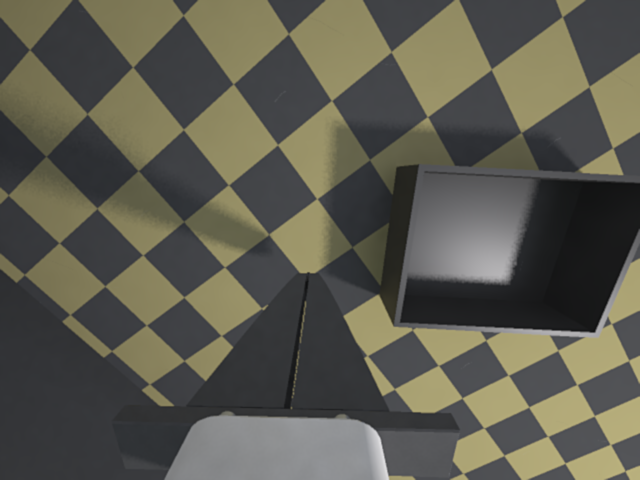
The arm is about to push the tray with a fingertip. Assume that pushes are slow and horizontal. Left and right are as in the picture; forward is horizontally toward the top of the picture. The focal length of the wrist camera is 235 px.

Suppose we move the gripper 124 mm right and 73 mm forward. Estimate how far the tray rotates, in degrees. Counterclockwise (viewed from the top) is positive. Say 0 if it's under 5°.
-28

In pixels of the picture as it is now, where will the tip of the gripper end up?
(484, 187)

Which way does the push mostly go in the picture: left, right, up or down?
right

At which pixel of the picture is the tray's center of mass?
(487, 246)

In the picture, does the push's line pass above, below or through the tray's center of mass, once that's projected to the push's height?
Above it

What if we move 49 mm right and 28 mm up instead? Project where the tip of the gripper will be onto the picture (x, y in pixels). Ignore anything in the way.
(378, 301)

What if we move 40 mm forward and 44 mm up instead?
(302, 252)

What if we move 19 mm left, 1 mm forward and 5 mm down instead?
(285, 278)
